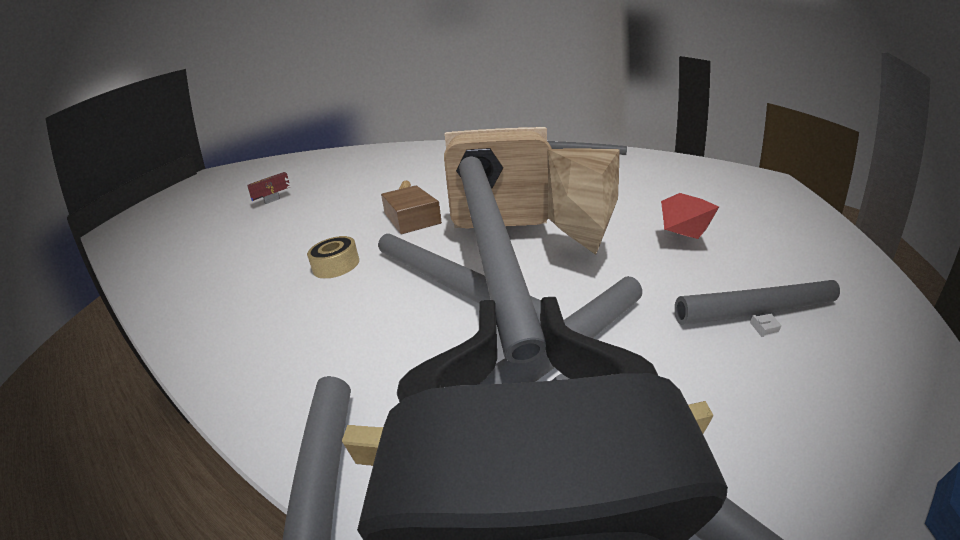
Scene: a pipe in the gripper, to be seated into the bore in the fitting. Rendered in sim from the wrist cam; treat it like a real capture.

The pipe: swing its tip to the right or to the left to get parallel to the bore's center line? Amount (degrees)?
right, 10°
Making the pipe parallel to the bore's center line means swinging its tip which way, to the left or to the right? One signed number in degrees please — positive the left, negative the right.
-10
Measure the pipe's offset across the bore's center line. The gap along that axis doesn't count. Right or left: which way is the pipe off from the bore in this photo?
It's off to the left.
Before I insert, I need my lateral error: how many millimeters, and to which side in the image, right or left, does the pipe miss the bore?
5.6 mm, left
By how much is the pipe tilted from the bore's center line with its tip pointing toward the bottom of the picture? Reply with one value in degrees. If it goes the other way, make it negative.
-11
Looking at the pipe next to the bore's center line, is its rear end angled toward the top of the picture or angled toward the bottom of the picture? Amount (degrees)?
down, 11°
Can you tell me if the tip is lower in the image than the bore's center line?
no
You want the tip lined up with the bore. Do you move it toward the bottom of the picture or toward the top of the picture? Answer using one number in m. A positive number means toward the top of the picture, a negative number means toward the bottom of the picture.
-0.0023
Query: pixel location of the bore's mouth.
x=479, y=169
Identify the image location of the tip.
x=470, y=167
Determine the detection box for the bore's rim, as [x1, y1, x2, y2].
[467, 158, 491, 180]
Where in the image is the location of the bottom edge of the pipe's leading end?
x=470, y=177
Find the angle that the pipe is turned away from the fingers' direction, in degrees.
18°
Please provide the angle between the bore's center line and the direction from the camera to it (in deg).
14°
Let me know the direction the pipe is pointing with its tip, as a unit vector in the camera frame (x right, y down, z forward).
[-0.15, -0.67, 0.73]
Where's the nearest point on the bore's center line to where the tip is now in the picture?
x=479, y=170
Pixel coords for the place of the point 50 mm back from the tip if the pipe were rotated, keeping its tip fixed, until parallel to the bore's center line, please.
x=466, y=190
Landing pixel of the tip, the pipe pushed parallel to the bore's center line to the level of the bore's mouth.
x=470, y=166
